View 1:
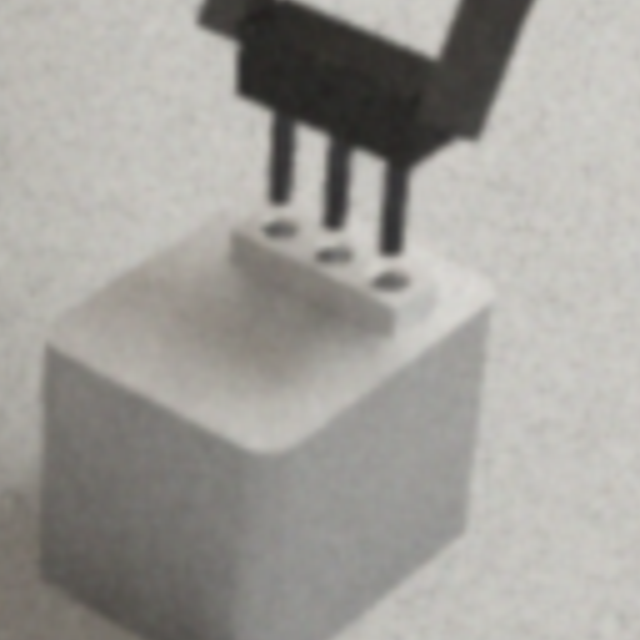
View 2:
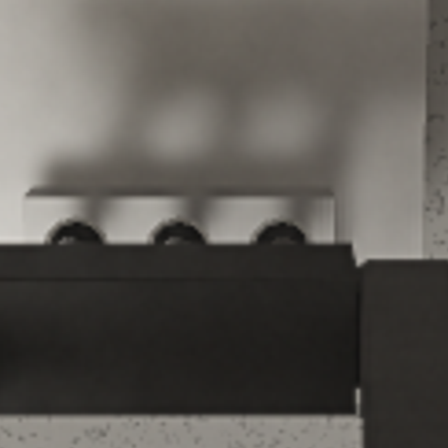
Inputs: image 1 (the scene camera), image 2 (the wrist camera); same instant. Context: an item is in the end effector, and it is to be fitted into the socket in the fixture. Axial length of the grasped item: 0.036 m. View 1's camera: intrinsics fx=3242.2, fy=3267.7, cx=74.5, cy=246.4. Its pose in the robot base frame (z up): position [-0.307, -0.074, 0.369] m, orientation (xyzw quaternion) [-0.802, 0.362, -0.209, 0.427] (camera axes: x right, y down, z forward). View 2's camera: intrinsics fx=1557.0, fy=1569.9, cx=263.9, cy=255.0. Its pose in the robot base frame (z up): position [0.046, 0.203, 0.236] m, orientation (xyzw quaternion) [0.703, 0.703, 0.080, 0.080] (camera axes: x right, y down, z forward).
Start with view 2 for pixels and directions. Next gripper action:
It's lined up and straight, so push it straight in.
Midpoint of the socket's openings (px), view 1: (333, 253)
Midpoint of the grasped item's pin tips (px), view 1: (334, 224)
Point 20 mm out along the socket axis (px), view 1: (341, 154)
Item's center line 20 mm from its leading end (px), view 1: (342, 125)
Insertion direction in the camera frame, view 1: [-0.03, 0.84, 0.55]
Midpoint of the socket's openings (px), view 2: (179, 250)
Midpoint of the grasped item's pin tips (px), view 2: (176, 258)
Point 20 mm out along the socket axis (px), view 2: (168, 293)
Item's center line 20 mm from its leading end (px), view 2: (166, 304)
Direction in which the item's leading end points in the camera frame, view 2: [0.00, -0.23, 0.97]
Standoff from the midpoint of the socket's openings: 6.0 mm
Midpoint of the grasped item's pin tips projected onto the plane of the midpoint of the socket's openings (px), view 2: (179, 246)
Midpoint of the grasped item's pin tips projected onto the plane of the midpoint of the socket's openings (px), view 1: (331, 254)
